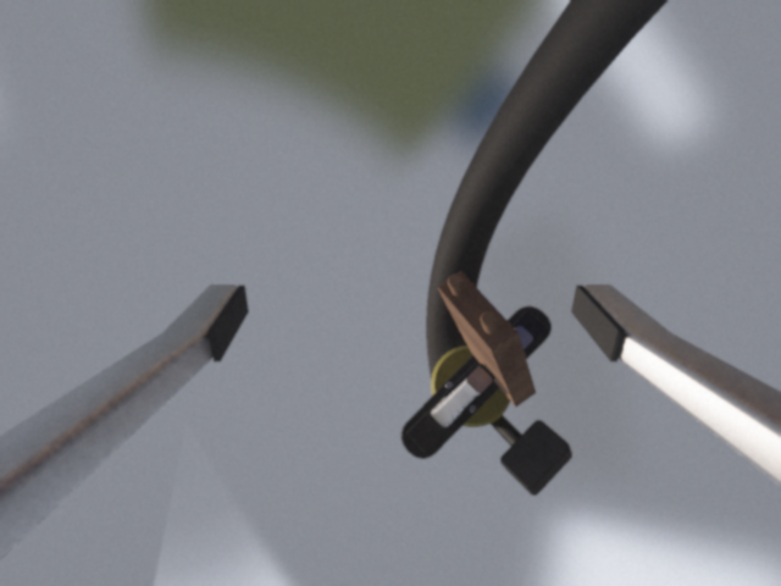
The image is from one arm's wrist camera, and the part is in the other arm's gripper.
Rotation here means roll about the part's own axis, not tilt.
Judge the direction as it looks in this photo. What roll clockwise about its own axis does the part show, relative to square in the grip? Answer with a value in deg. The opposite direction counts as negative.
10

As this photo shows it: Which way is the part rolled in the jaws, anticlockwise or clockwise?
Clockwise
